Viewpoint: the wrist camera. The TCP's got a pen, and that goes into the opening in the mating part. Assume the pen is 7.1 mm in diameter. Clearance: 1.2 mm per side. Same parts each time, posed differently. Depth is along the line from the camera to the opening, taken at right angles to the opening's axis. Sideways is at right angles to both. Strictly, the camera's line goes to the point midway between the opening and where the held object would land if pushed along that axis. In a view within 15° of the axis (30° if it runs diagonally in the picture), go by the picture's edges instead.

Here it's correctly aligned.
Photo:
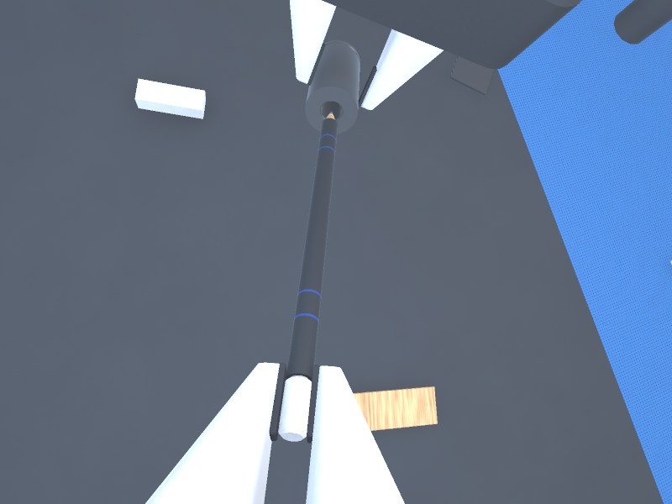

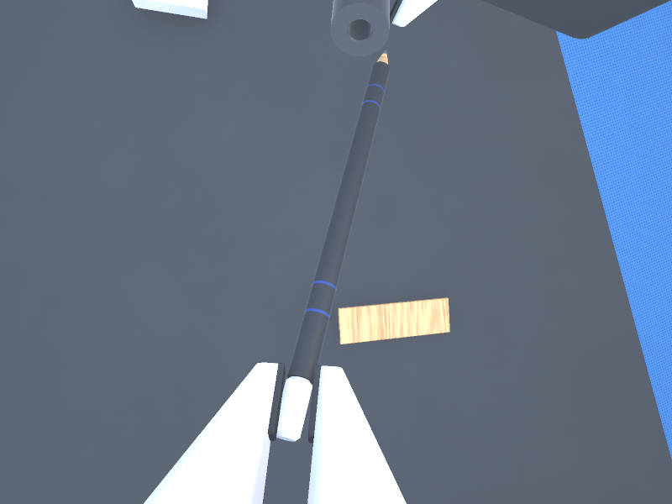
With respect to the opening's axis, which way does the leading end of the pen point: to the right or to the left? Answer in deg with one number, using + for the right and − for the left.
9
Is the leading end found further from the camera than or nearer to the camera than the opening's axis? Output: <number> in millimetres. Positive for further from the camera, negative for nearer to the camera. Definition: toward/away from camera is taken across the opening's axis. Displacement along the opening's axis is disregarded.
1.4
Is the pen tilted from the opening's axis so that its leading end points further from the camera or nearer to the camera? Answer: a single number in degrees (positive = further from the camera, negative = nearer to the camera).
0
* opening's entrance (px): (359, 31)
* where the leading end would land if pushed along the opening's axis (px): (385, 34)
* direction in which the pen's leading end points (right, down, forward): [0.22, -0.85, 0.49]
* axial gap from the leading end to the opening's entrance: 10.8 mm

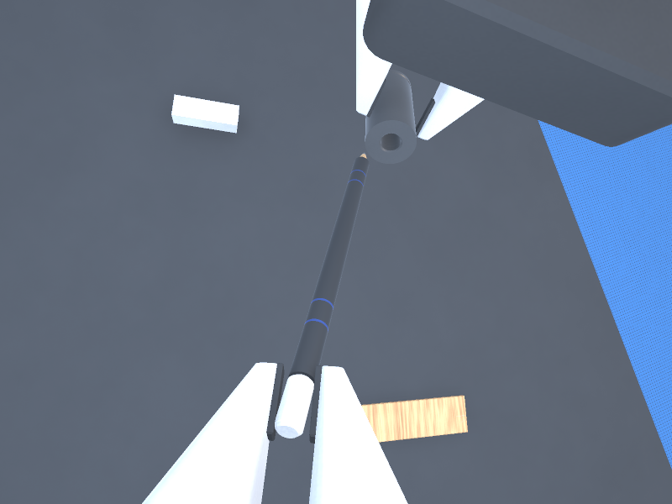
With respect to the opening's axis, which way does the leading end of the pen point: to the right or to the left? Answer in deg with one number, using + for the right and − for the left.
6
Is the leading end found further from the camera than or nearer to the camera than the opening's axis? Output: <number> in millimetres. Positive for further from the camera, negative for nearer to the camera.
5.3
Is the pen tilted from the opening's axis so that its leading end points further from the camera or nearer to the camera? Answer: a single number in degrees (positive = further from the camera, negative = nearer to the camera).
10
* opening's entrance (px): (390, 142)
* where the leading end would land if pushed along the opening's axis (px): (364, 153)
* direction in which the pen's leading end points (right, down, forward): [0.17, -0.60, 0.78]
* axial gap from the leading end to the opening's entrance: 0.2 mm

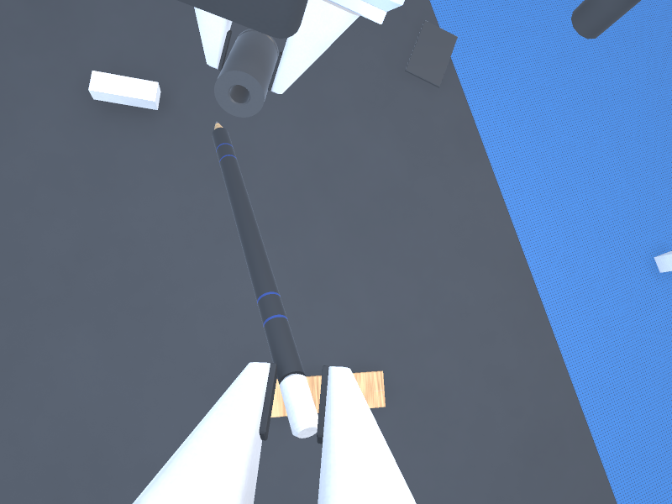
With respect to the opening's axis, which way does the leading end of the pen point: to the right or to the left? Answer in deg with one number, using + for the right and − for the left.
-18
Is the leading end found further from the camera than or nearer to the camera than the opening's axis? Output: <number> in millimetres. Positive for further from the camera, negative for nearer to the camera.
3.6
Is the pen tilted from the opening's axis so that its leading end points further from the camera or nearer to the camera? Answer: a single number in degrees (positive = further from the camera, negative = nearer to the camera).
11
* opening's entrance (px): (239, 94)
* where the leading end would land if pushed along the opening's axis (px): (227, 96)
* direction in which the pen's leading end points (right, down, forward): [-0.31, -0.68, 0.66]
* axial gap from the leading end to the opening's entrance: 22.8 mm

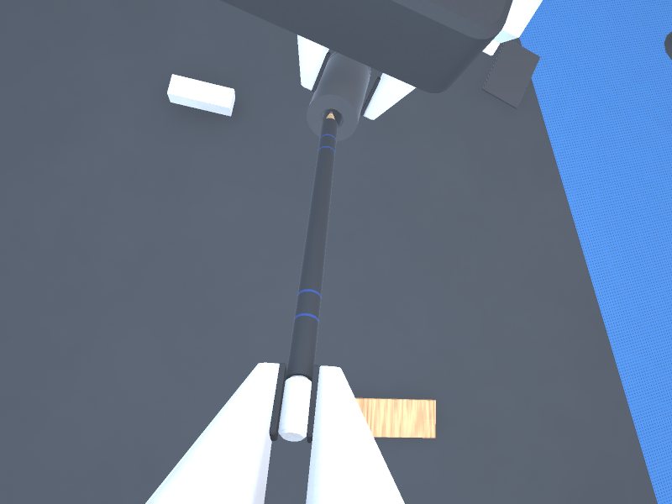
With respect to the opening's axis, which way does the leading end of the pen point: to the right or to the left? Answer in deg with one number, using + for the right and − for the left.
-6
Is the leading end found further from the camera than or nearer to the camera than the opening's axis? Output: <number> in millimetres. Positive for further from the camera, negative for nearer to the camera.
-4.0
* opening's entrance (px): (331, 118)
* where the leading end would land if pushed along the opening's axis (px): (331, 110)
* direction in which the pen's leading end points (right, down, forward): [0.06, -0.72, 0.69]
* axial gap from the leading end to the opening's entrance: 1.5 mm

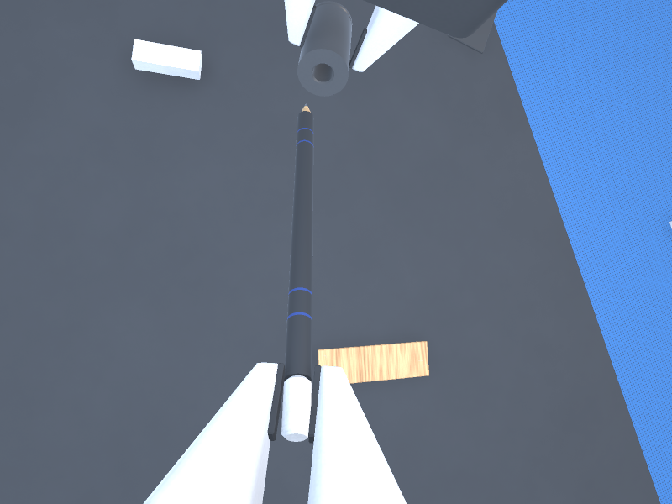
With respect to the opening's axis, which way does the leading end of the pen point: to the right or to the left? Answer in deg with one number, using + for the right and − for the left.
-4
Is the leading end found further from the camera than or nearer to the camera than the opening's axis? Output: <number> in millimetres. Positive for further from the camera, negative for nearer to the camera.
4.6
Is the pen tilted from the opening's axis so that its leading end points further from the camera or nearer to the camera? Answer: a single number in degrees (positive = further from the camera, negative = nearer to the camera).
4
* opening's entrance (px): (322, 73)
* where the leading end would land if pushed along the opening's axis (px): (310, 80)
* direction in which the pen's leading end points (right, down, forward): [-0.03, -0.74, 0.67]
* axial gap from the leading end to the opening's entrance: 19.8 mm

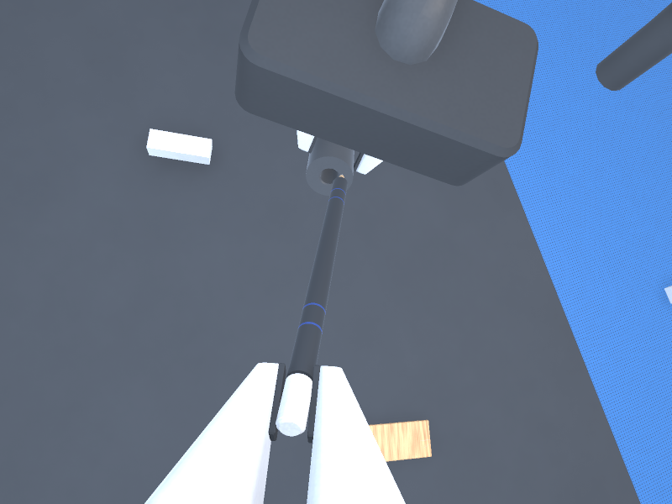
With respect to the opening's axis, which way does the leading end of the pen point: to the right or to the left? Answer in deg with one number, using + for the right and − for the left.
3
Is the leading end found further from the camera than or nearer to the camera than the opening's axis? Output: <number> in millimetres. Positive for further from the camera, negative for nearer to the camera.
-4.9
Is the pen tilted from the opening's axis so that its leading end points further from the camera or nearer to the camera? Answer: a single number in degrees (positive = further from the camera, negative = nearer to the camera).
11
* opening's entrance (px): (329, 176)
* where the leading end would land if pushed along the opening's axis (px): (342, 169)
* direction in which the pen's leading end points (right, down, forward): [0.09, -0.53, 0.84]
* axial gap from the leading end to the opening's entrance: 4.1 mm

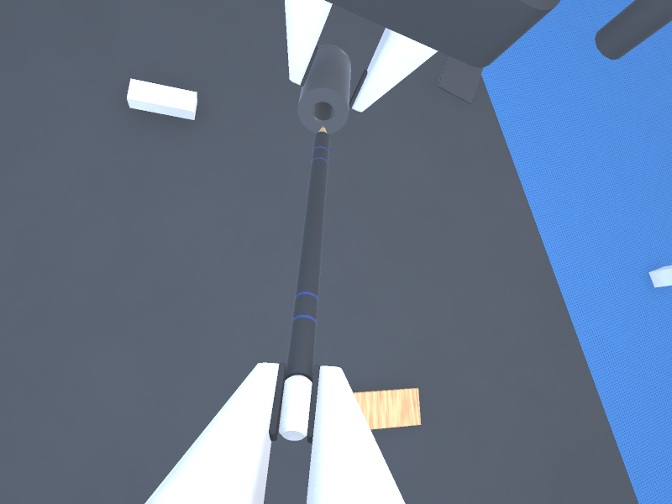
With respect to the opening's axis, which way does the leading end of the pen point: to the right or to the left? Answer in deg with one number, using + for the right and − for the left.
-1
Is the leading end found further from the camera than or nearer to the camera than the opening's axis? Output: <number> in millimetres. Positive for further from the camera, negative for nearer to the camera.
3.4
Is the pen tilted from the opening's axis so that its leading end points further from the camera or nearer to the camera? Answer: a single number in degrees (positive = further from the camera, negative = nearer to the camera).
2
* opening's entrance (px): (323, 112)
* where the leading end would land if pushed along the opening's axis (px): (324, 118)
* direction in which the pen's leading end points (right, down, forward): [0.03, -0.68, 0.73]
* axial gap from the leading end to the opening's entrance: 6.9 mm
